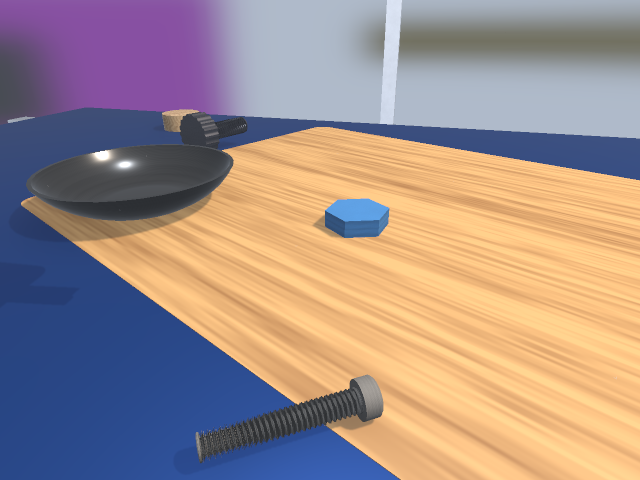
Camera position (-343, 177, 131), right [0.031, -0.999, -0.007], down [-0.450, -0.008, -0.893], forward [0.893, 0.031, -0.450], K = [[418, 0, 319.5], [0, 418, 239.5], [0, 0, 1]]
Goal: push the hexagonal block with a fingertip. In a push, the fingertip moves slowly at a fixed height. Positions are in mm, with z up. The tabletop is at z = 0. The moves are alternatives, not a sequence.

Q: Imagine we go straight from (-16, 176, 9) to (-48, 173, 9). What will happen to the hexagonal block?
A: It slides, and turns counterclockwise by about 10° (seen from above).

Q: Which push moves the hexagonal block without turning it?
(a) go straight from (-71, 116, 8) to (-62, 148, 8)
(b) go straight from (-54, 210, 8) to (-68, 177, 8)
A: (a)

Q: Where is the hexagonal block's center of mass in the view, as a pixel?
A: (357, 217)

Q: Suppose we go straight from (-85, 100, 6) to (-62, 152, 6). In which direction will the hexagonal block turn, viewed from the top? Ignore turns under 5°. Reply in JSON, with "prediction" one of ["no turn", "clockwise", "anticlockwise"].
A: {"prediction": "no turn"}

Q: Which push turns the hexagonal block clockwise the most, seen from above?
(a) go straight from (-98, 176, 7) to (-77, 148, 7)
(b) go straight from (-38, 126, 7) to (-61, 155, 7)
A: (b)

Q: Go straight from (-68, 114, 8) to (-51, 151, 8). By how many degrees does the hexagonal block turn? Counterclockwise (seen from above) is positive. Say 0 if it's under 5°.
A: 28
